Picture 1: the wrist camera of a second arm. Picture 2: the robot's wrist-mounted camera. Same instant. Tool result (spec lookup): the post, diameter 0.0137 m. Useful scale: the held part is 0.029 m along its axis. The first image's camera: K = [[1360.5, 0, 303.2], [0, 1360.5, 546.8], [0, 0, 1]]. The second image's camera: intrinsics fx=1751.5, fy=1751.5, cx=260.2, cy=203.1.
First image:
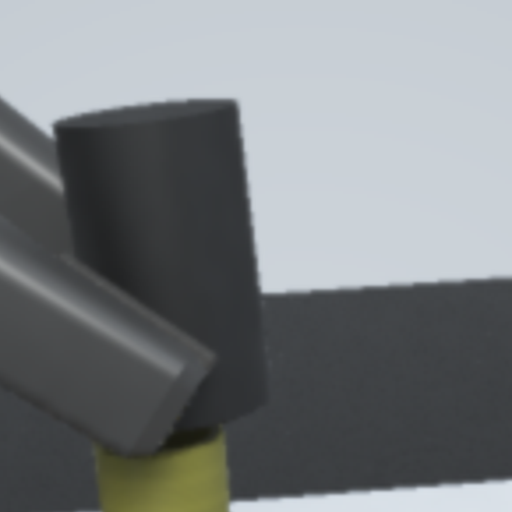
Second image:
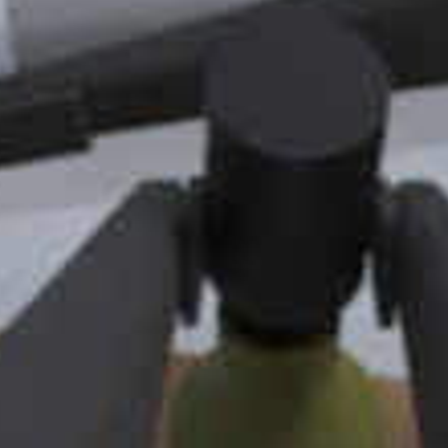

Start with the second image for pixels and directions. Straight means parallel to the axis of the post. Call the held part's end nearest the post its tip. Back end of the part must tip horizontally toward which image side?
Left
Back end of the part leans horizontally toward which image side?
Right
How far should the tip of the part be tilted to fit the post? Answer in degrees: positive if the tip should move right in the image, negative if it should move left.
+1.6°
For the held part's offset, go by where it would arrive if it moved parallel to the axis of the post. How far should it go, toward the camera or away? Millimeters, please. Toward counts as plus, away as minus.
+4 mm
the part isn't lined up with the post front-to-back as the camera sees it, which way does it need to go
forward, toward the camera
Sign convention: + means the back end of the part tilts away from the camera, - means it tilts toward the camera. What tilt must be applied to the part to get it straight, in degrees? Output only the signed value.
+2.8
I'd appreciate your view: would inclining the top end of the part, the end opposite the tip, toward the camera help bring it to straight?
No
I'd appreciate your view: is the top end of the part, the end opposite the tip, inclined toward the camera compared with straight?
Yes
